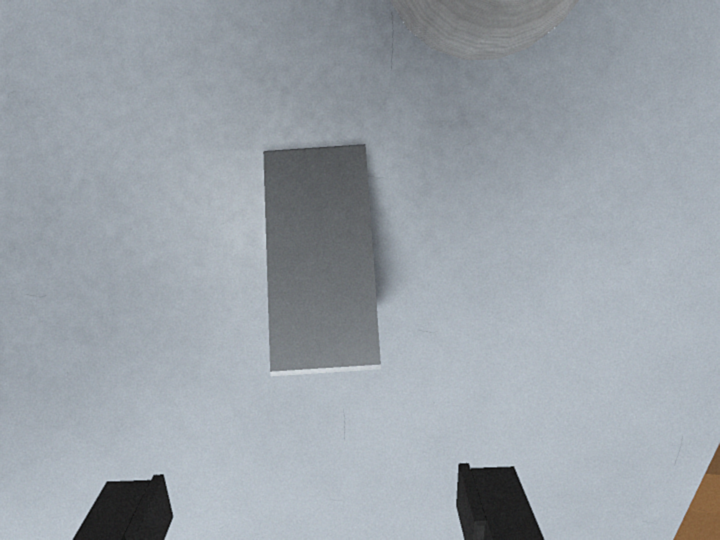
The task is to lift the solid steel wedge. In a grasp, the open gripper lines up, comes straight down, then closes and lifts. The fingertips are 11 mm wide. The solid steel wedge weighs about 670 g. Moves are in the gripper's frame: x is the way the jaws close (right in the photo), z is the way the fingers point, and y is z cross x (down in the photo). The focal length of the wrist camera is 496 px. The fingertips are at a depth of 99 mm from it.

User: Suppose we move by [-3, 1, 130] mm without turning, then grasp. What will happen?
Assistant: It's held firmly, and lifts cleanly.

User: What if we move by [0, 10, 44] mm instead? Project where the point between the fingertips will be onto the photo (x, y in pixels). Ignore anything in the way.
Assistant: [325, 397]
